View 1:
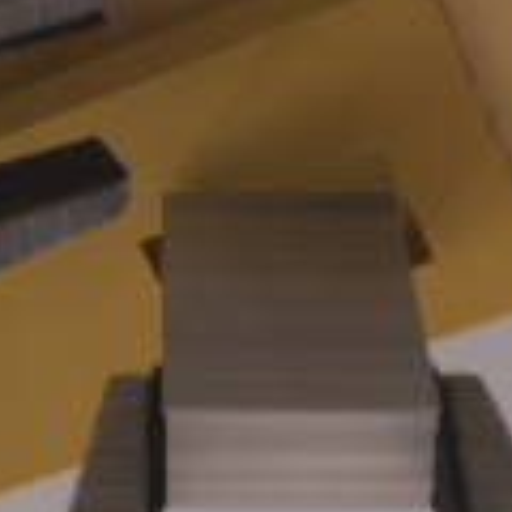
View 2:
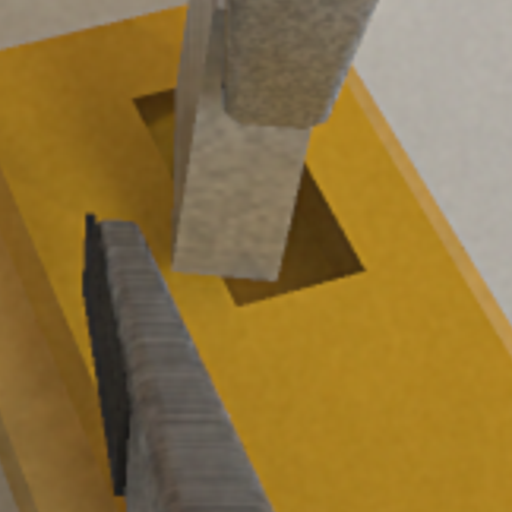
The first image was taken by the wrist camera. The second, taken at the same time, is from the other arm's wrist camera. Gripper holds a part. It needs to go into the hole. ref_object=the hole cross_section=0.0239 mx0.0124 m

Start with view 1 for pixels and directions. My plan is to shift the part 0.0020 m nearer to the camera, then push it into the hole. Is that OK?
No. That move goes the wrong way. Twist the part 24.3 degrees anticlockwise, as seen from its tail end. Shift the part 0.0020 m further from the camera. Then slide it straight in.
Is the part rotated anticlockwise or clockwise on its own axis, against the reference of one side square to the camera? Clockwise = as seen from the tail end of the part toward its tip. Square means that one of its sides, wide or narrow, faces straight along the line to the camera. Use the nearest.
Clockwise
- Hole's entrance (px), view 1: (286, 251)
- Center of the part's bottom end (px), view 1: (277, 235)
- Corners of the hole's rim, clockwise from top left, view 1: (137, 242), (384, 149), (434, 260), (193, 348)
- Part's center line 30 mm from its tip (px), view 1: (296, 427)
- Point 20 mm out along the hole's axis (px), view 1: (292, 378)
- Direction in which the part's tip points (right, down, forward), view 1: [0.00, -0.42, 0.91]
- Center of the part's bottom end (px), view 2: (223, 183)
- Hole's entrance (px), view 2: (244, 181)
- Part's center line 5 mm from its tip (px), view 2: (229, 149)
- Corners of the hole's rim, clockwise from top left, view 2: (131, 98), (251, 68), (366, 271), (236, 307)
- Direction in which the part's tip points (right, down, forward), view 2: [0.02, 0.69, 0.72]
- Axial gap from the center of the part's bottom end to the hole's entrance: 0.0005 m
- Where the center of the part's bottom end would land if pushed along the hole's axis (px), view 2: (222, 187)
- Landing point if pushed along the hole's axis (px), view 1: (277, 232)
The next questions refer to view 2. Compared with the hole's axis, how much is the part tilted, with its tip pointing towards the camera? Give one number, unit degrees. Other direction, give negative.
1.2
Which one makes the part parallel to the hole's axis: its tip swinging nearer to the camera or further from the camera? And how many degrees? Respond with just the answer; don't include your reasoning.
Further, 1.2 degrees
